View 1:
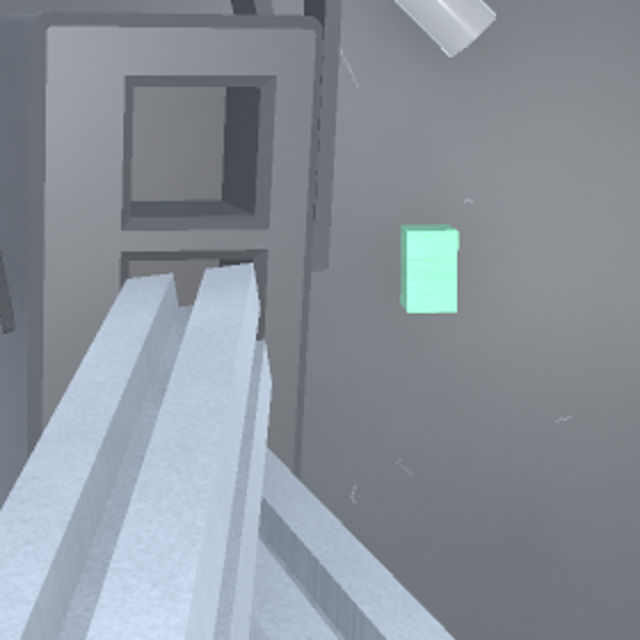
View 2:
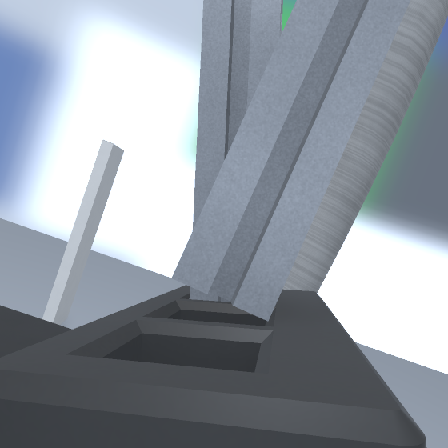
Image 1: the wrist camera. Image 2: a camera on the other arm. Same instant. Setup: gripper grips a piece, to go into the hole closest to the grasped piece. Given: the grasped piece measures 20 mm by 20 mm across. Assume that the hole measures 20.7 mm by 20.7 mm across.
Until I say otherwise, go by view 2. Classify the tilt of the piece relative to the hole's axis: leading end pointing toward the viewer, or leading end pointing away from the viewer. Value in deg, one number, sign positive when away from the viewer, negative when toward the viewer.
-1

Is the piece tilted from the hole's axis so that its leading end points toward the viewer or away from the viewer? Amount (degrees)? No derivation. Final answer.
Toward, 1°

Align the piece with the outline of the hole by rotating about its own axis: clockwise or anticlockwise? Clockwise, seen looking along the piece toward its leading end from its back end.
Clockwise

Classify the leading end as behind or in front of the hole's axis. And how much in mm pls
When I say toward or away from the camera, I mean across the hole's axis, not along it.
Behind, 0.1 mm
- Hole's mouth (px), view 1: (192, 324)
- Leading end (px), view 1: (199, 331)
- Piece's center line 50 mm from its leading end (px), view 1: (161, 462)
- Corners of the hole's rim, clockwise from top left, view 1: (132, 263), (256, 260), (251, 383), (128, 388)
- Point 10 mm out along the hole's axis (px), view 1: (210, 340)
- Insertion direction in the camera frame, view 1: [-0.15, -0.18, 0.97]
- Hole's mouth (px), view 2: (216, 311)
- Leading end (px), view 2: (217, 293)
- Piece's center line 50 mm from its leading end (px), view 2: (312, 80)
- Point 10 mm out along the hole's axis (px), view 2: (219, 264)
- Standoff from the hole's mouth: 3.8 mm
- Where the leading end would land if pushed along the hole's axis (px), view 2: (216, 311)
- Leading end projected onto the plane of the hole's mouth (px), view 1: (192, 325)

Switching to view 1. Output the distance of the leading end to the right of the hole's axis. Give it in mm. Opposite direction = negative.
0.0
